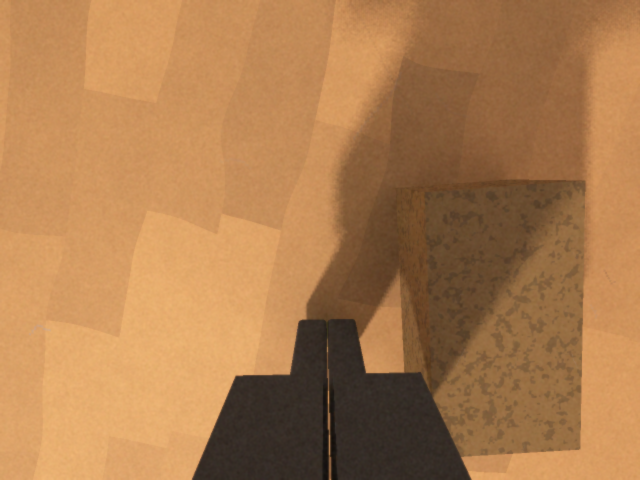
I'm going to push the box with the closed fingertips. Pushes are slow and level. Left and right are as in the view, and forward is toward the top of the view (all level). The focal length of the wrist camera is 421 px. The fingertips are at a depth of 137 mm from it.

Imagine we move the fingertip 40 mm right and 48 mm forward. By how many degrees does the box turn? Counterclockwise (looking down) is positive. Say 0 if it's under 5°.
-32
